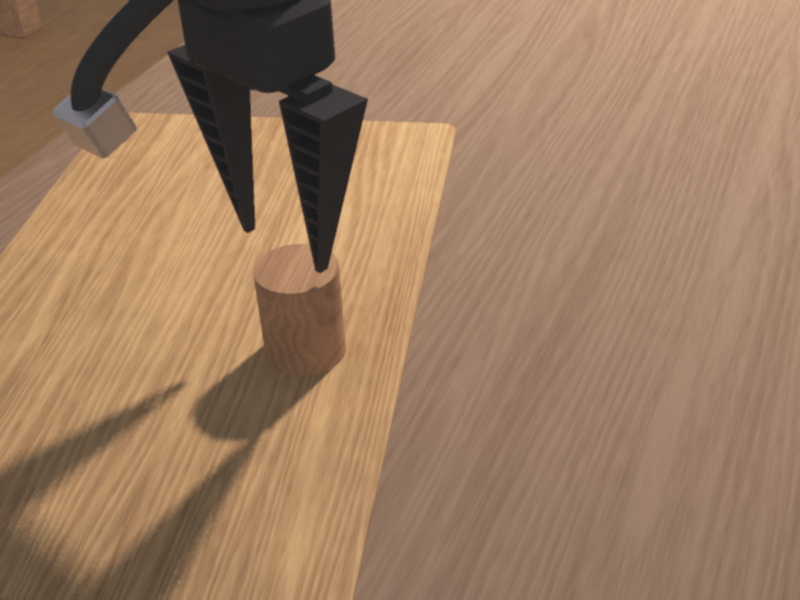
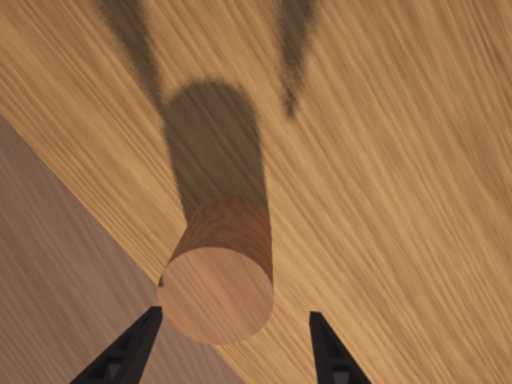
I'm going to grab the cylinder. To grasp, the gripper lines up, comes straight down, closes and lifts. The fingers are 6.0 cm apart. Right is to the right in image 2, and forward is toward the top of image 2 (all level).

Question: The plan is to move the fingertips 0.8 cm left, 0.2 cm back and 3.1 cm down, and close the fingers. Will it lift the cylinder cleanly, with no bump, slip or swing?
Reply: Yes

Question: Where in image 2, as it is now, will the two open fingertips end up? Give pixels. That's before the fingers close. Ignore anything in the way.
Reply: (166, 272) and (285, 276)

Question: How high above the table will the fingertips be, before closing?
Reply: 4.0 cm

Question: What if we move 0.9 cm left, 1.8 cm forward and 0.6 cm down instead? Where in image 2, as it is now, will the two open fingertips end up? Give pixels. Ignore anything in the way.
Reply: (140, 265) and (286, 269)

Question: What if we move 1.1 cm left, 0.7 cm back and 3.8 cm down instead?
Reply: (164, 274) and (277, 278)
